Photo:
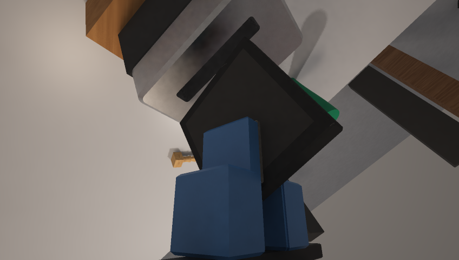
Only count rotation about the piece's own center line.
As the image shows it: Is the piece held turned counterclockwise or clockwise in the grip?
counterclockwise
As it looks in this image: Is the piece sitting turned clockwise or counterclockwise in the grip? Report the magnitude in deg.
3.7 degrees counterclockwise
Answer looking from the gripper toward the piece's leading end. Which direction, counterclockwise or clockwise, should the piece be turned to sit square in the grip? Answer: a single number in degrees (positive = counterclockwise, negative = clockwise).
-3.7
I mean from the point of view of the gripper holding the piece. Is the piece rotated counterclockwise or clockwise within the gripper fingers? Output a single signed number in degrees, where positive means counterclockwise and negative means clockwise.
3.7
